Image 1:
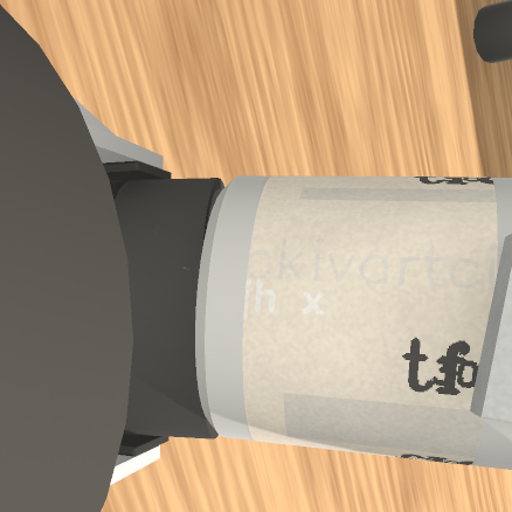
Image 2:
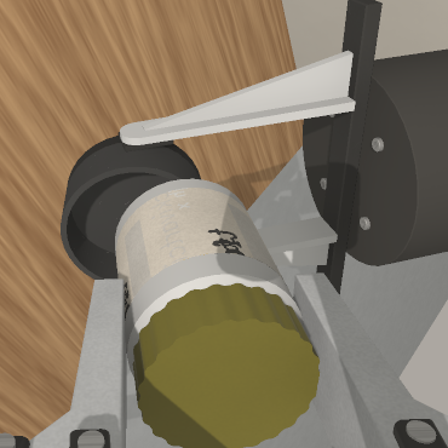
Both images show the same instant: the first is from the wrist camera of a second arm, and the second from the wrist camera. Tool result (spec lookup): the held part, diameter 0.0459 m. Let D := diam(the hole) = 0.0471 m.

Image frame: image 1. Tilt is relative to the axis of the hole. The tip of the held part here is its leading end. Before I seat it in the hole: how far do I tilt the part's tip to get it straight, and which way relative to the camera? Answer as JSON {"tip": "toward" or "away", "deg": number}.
{"tip": "toward", "deg": 4.8}
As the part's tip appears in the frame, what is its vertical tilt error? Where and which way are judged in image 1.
Tip tilted up
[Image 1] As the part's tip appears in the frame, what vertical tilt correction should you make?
Tip tilted down
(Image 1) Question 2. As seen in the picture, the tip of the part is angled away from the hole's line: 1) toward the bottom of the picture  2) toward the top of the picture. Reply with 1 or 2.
2
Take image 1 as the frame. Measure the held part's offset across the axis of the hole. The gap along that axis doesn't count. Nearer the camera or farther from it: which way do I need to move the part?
Farther from it.
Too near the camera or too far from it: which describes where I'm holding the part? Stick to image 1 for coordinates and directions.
Too near the camera.
